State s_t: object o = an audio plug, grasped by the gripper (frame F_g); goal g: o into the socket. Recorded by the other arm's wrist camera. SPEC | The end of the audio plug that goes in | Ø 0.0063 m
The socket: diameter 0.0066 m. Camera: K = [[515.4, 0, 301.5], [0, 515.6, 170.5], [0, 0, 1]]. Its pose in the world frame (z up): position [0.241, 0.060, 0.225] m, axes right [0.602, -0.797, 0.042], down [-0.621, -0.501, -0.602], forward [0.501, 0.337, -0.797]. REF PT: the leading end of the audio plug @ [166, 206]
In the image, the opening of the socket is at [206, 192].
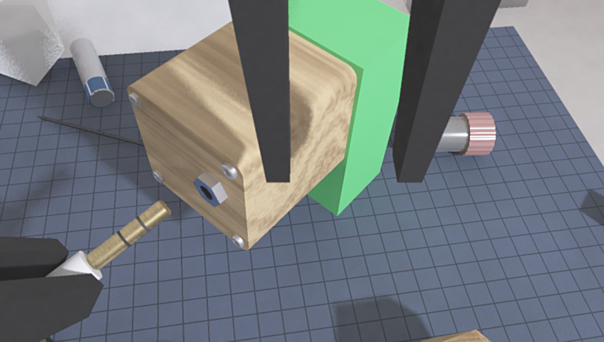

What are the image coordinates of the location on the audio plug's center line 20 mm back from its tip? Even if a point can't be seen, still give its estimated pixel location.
[116, 244]

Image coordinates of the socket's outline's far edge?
[203, 194]

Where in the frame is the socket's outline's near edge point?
[208, 190]

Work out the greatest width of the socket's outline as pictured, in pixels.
19

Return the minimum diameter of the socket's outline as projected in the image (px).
6

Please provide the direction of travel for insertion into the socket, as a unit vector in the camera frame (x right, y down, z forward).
[0.65, -0.59, 0.48]

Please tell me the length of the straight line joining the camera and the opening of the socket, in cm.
18.5 cm

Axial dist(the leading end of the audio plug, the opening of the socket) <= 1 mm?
no

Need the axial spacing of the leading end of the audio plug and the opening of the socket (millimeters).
15

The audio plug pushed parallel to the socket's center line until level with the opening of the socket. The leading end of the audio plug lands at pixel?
[199, 180]

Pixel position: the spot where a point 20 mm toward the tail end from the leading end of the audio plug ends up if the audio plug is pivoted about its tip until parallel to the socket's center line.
[117, 245]

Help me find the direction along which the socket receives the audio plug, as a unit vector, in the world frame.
[1.00, -0.06, 0.00]

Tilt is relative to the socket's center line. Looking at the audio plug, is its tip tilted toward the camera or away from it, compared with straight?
toward

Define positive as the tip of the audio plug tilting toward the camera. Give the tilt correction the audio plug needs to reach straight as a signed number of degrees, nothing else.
-17

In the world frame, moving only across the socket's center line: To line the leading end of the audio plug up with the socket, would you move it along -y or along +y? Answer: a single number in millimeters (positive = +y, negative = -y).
-3

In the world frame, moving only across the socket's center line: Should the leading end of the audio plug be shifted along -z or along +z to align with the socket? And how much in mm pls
5 mm -z

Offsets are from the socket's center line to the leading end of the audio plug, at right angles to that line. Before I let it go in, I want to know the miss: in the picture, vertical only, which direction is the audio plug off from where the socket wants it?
Up

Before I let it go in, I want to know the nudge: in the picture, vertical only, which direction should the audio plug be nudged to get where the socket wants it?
Down

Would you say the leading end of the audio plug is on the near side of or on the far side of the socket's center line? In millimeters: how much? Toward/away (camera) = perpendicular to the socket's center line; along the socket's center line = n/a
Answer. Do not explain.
3 mm to the near side

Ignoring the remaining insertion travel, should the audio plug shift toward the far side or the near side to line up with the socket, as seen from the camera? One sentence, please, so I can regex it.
It should shift toward the far side.
